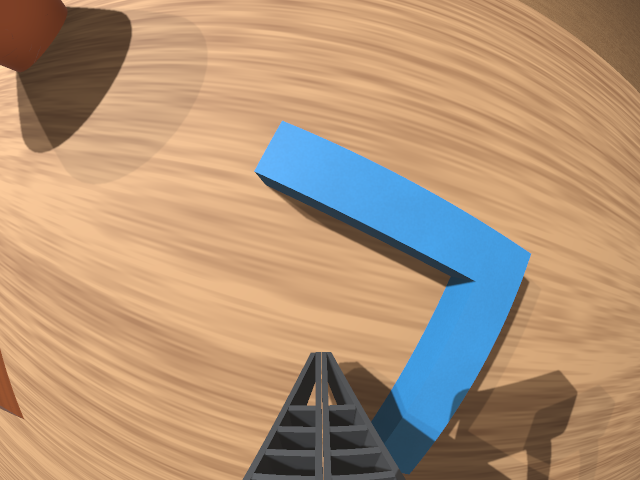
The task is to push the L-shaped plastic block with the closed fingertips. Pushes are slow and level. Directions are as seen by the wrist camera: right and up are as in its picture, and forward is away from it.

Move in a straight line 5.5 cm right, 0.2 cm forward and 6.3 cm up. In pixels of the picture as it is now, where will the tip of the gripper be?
(476, 178)

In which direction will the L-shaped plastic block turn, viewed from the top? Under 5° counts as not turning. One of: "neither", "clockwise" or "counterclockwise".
clockwise
